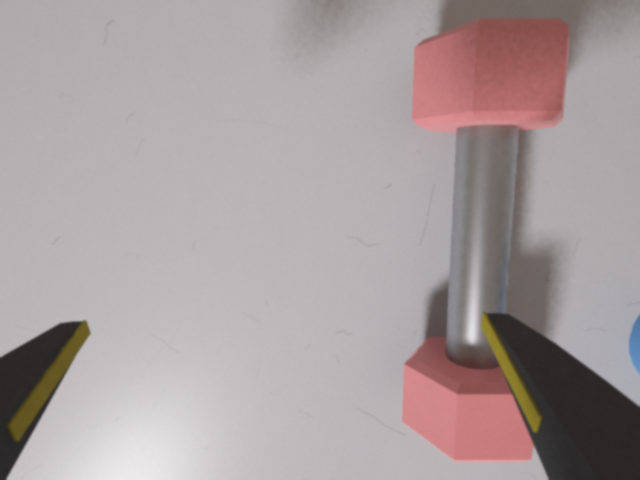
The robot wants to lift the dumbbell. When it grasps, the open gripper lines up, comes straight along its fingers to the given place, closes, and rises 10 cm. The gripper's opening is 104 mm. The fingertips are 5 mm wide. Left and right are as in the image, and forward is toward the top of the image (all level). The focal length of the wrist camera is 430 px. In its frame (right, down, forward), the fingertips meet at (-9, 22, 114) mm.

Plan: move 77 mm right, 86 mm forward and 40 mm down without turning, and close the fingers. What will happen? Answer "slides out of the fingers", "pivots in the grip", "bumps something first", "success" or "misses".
misses

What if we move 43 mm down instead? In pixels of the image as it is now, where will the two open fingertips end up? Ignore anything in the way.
(152, 283) and (437, 278)

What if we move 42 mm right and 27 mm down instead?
(259, 296) and (577, 290)

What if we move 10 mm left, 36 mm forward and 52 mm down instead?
(128, 183) and (408, 177)

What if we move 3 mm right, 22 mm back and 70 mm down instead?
(184, 316) and (424, 311)
